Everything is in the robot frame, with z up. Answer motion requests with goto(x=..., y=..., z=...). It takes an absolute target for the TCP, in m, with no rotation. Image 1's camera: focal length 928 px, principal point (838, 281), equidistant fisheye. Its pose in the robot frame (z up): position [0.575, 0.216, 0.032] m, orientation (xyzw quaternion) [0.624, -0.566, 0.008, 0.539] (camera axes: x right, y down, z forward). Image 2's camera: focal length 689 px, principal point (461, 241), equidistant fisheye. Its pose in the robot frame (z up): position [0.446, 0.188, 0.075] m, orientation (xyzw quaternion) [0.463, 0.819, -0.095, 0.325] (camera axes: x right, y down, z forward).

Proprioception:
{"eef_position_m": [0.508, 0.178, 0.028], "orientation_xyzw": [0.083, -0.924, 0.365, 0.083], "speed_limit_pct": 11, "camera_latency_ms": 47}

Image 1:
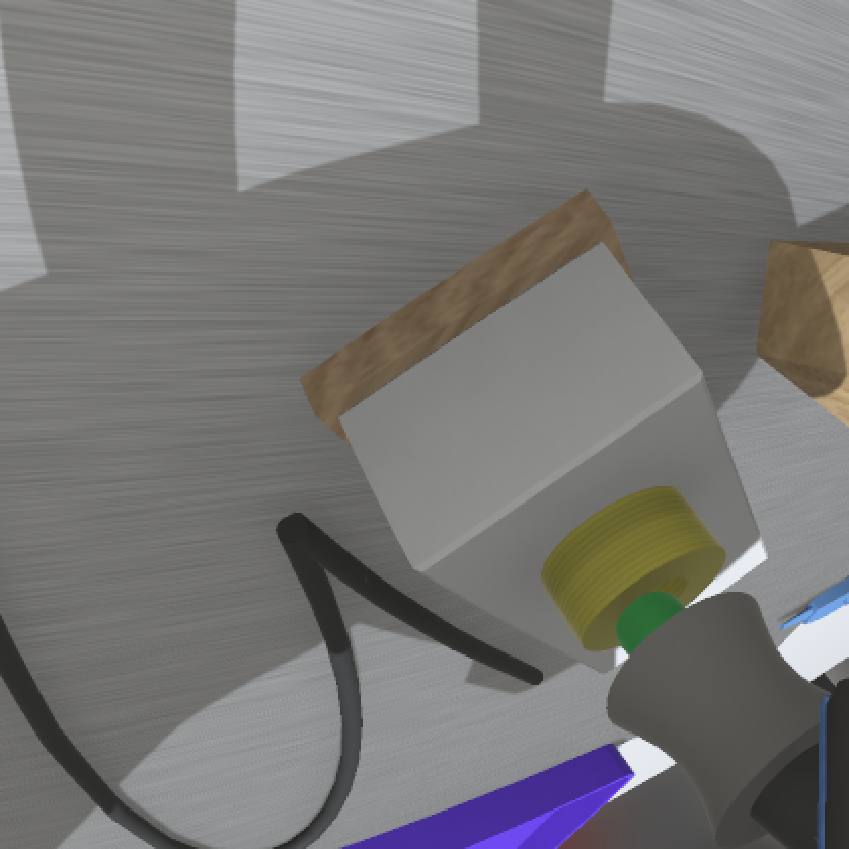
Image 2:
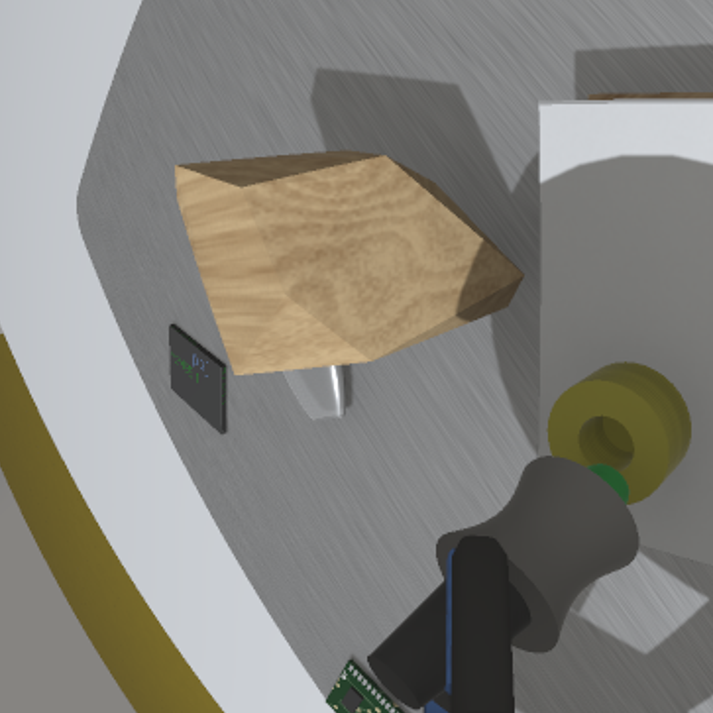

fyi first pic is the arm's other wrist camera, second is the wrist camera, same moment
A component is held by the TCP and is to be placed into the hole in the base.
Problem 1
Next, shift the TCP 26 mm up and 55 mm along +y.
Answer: goto(x=0.508, y=0.233, z=0.054)
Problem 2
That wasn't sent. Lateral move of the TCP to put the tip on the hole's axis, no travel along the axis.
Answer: goto(x=0.505, y=0.175, z=0.028)
